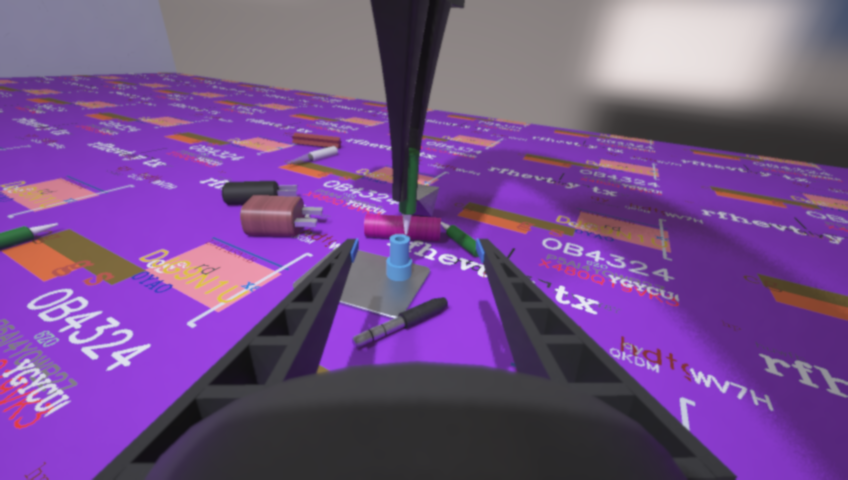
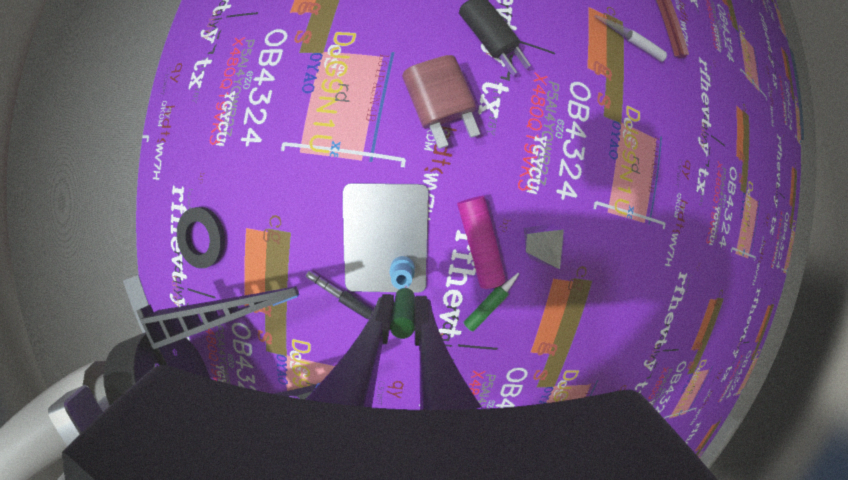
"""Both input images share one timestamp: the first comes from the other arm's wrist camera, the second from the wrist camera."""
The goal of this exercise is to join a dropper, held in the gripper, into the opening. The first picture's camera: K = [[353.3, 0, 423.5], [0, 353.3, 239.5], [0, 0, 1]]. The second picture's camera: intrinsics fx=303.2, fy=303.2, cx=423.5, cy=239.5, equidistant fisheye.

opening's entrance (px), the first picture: x=399, y=238
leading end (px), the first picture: x=406, y=233
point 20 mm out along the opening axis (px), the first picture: x=400, y=210
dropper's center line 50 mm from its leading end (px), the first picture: x=409, y=157
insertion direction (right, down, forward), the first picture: [-0.05, 0.87, 0.48]
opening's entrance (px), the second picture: x=401, y=279
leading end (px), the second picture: x=406, y=286
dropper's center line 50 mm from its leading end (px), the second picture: x=402, y=325
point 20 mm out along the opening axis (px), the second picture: x=400, y=291
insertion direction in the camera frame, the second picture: [-0.05, -0.18, 0.98]
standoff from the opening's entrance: 3.0 mm
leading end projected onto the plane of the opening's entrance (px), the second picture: x=406, y=284
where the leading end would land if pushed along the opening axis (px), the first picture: x=405, y=238
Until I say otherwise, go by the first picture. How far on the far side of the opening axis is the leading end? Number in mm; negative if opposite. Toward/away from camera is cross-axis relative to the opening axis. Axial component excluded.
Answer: 1.5
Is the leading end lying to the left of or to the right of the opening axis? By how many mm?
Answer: right, 3.9 mm
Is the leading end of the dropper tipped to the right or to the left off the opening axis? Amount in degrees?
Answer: left, 1°
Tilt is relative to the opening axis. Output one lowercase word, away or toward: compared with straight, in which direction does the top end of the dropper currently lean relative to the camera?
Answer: toward
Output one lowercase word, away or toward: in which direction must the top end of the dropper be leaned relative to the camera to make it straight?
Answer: away
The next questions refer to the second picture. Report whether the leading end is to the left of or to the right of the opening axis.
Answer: right
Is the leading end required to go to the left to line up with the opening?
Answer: yes
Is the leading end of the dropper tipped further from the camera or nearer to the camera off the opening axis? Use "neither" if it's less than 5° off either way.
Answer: neither
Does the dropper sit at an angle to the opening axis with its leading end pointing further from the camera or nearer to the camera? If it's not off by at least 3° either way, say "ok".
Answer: ok
